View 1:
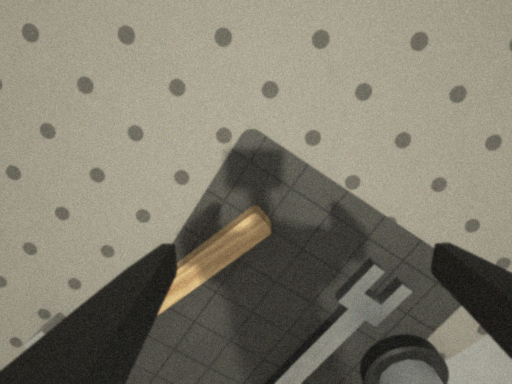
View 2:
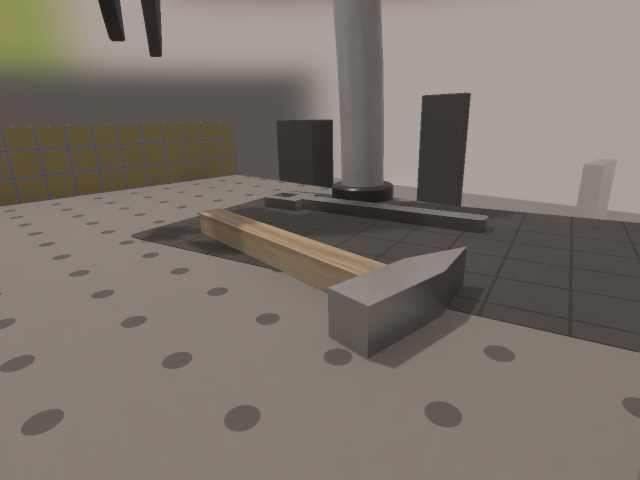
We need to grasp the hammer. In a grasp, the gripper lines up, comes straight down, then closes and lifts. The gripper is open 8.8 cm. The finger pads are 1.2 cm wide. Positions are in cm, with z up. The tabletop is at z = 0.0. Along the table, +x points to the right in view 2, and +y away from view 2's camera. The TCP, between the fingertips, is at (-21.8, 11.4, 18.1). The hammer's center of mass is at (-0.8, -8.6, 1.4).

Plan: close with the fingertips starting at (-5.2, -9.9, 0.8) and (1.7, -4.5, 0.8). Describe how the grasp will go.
It's held firmly, and lifts cleanly.
